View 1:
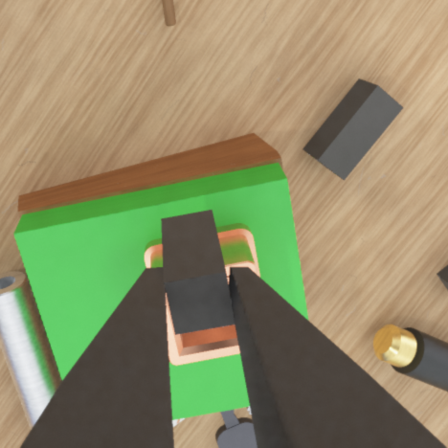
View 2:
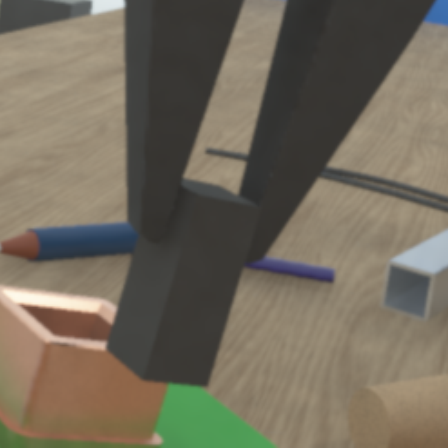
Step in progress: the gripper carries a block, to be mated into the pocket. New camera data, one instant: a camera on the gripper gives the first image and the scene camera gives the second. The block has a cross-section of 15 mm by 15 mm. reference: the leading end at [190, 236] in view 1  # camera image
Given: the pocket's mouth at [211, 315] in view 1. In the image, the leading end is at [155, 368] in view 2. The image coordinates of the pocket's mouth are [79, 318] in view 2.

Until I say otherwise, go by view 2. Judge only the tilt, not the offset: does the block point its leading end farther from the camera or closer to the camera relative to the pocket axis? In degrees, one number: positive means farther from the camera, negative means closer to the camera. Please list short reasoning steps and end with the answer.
If it were straight, the block would be seen about 74° from end-on
It's seen about 74° from end-on
Its tail end leans 74 - 74 = 0°
=> 0
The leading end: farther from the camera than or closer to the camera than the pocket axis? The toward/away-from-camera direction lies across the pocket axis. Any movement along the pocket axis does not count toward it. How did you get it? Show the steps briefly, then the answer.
View 2: leading end at [155, 368], pocket at [79, 318]
View 1: leading end at [190, 236], pocket at [211, 315]
Let g be the gap along the axis, d the offset away from view 2's camera, and s the offset to the right in view 2
s ≈ 17.4 mm
In view 2 it looks -4.7 mm out along the axis: 0.97 g + 0.26 d - 0.01 s = -4.7
In view 1 it looks -23.1 mm out along the axis: 0.56 g + 0.7 d - 0.45 s = -23.1
Solving: g = 1.5 mm, d = -23.0 mm
=> closer
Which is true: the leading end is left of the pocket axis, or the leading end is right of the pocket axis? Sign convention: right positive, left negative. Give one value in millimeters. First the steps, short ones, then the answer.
Leading end at [155, 368], pocket at [79, 318]
Gap along the axis ≈ 1.5 mm
Pushed straight in, it lands at [153, 375]
Its miss has a component of 86.8 px right
Scale that way ≈ 4.98 px/mm
Offset = 86.8 / 4.98 = 17.4 mm
=> 17.4
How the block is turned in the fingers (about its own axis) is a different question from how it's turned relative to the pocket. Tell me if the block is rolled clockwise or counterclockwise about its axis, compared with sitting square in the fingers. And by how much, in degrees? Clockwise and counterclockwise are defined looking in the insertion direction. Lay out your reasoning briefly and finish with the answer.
Across its leading end, its midline runs from [122, 364] to [187, 371]
Square in the fingers, that would run from [120, 361] to [190, 374]
So it's rolled about 11° counterclockwise
=> 11° counterclockwise
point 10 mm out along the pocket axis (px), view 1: [214, 334]
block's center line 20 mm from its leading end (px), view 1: [195, 270]
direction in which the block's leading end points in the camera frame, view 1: [-0.02, -0.35, 0.93]
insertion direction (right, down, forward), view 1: [-0.02, -0.35, 0.93]
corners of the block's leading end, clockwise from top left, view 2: [104, 349], [167, 356], [207, 388], [142, 381]
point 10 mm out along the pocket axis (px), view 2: [93, 273]
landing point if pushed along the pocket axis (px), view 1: [190, 234]
